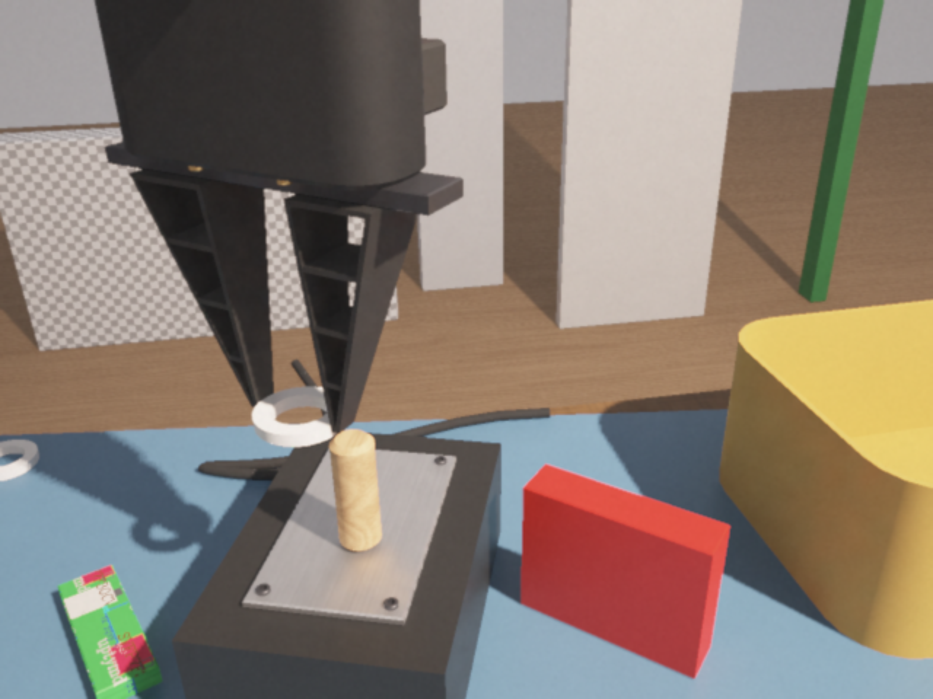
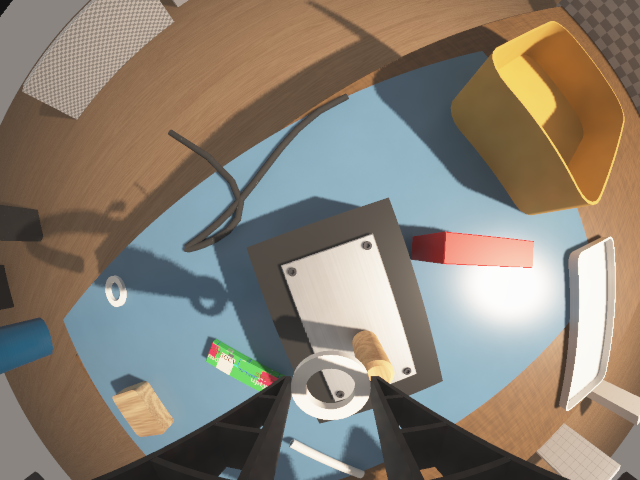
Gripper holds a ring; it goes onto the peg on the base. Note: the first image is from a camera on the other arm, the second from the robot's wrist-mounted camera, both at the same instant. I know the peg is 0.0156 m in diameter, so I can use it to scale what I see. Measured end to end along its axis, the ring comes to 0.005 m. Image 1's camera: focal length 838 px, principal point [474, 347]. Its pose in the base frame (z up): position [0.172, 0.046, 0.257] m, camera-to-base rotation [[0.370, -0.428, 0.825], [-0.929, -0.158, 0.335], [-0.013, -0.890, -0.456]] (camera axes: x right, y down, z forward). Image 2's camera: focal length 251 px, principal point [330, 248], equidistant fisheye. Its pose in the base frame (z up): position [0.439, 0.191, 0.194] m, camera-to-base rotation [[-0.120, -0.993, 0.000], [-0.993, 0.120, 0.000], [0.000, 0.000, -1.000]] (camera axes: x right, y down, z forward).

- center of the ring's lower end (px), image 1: [301, 421]
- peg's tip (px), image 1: [351, 438]
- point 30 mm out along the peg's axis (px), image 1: [343, 362]
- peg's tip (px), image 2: [378, 377]
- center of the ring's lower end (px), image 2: [330, 384]
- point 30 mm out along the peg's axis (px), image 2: [393, 418]
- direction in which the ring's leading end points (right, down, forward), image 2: [0.00, 0.00, 1.00]
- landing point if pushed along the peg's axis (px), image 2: [330, 381]
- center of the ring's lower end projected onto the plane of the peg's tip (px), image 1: [301, 426]
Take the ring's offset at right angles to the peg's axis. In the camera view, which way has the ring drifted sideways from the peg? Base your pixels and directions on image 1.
To the left
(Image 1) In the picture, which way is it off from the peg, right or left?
left
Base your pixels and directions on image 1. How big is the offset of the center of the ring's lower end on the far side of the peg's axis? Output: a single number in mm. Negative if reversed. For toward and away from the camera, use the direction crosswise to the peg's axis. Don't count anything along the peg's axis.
12.1
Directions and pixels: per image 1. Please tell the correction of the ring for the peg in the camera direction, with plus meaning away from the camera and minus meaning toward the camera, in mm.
-12.1 mm
